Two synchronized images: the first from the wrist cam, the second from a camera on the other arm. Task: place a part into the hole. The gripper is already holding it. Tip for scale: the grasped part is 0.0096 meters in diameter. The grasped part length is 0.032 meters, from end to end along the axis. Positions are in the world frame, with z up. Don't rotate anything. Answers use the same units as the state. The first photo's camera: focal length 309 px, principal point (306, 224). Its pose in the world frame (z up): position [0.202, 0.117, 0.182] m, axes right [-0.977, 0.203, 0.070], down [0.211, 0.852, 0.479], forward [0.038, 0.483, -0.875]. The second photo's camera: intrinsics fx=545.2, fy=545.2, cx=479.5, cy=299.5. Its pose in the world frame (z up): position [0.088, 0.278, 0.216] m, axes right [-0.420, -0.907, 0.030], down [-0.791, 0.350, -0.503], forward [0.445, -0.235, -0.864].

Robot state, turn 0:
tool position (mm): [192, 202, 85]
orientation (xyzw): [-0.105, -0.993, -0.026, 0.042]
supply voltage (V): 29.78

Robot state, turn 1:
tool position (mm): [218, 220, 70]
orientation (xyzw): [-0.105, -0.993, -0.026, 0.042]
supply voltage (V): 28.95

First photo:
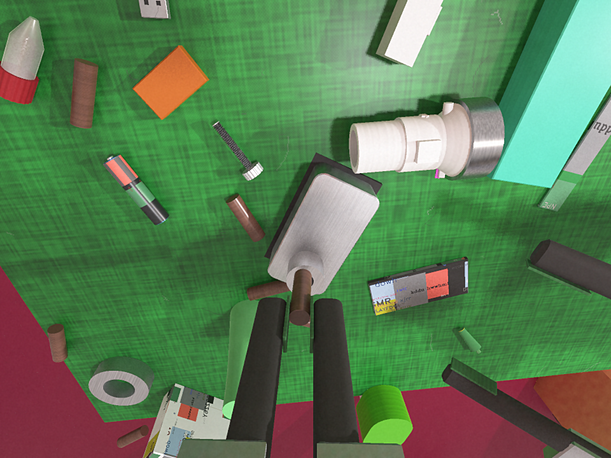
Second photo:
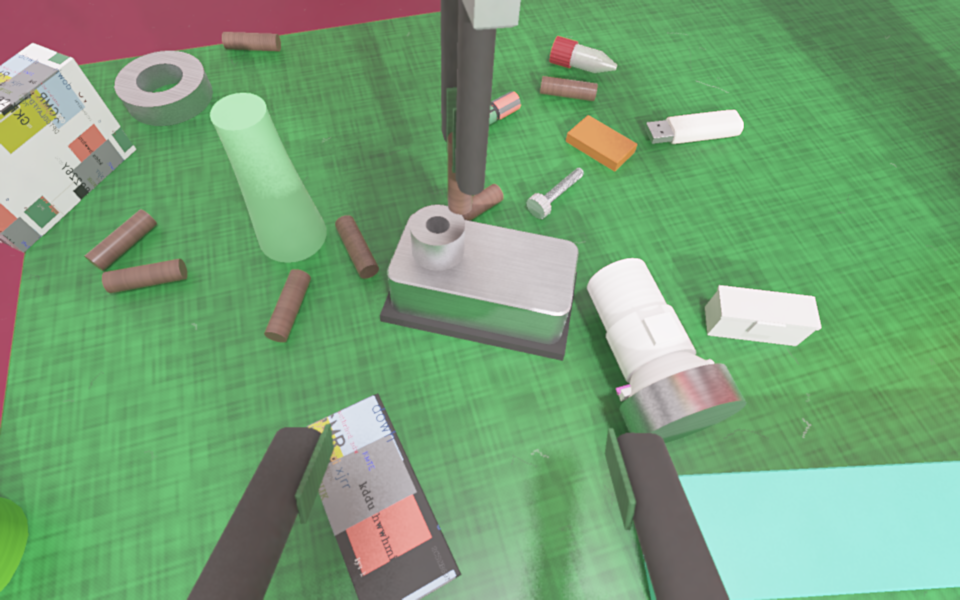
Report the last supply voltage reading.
28.95 V
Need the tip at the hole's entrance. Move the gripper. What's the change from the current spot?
[0, 10, -7]
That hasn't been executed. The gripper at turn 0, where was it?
[192, 202, 85]
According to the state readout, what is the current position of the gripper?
[218, 220, 70]
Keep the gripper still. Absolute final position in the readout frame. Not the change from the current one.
[218, 220, 70]
